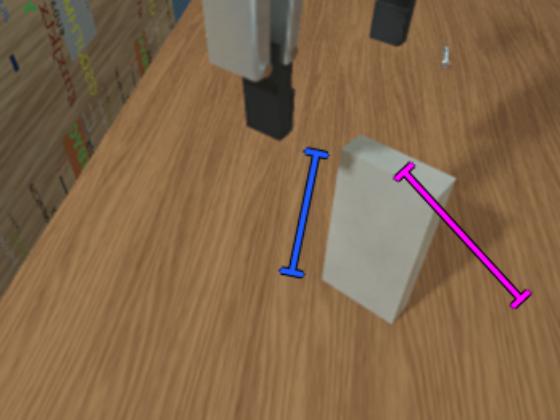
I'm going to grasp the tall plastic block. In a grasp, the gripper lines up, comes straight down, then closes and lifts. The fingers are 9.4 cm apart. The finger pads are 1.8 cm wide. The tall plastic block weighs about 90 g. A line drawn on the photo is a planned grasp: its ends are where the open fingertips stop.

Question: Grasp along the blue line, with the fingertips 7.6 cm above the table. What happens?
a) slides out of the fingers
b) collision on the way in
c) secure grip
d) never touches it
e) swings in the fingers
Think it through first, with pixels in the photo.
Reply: Open fingertips: (291, 272) and (316, 153)
Way in: clear.
Between the pads: nothing. They close 0.6 cm to the side of it.
Answer: d
